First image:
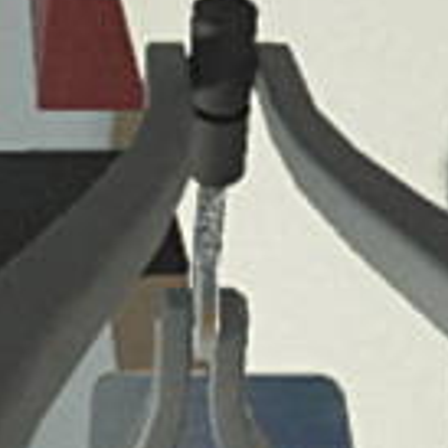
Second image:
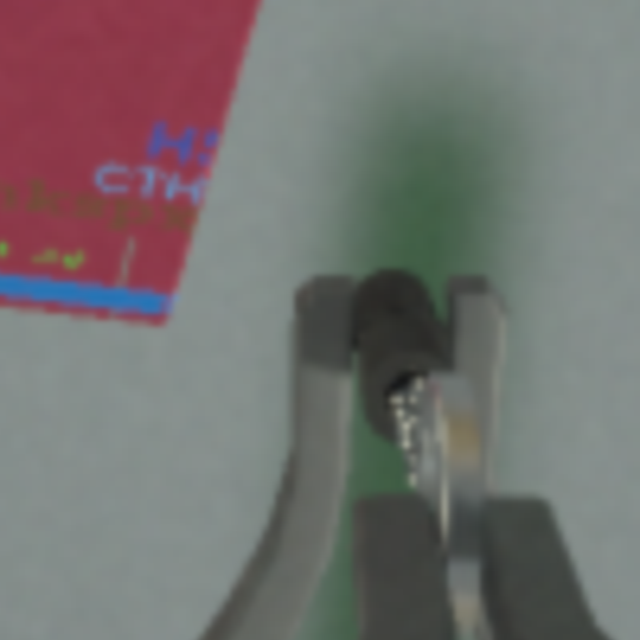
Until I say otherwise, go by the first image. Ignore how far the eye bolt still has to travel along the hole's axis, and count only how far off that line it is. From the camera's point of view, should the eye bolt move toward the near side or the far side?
Toward the near side.
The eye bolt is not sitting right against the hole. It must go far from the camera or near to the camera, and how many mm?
Near to the camera, by 1.7 mm.
